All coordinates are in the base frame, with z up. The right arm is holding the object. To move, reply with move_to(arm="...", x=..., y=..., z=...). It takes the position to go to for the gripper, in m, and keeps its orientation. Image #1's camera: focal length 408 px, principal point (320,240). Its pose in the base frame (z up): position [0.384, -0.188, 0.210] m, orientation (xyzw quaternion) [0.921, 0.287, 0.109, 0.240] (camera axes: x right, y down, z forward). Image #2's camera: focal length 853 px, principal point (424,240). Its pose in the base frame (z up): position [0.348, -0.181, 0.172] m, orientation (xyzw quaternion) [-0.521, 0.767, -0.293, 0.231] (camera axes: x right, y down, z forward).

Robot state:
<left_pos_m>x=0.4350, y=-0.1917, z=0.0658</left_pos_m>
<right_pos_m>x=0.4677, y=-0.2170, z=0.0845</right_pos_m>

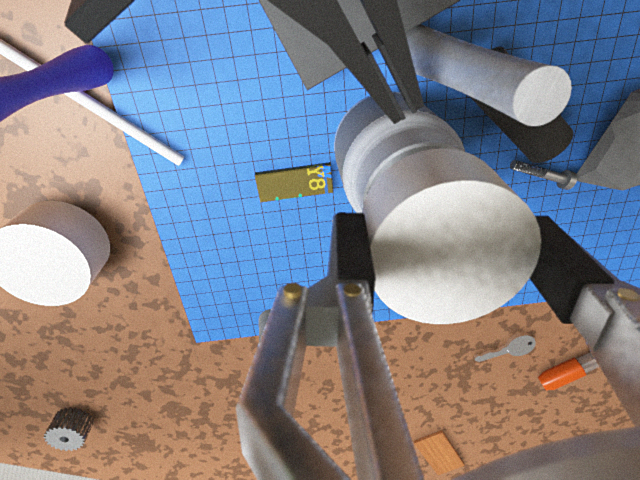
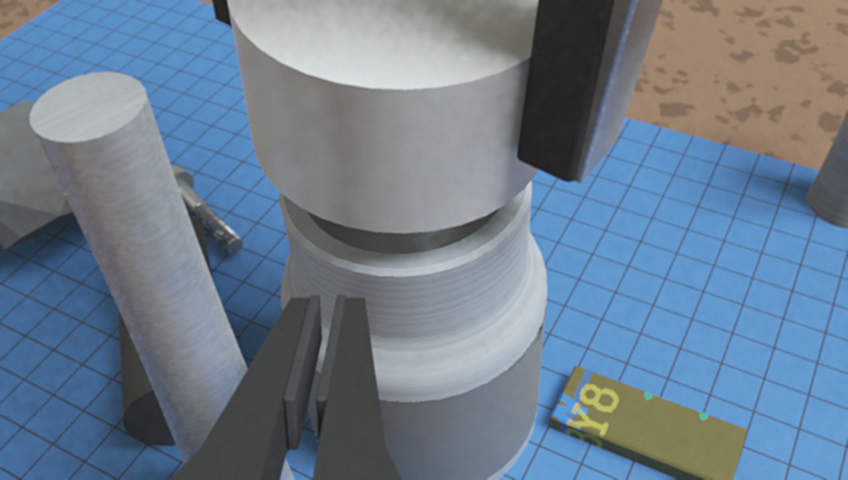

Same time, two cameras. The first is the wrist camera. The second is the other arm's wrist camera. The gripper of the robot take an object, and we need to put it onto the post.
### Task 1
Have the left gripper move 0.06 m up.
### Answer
move_to(arm="left", x=0.4350, y=-0.1917, z=0.1258)
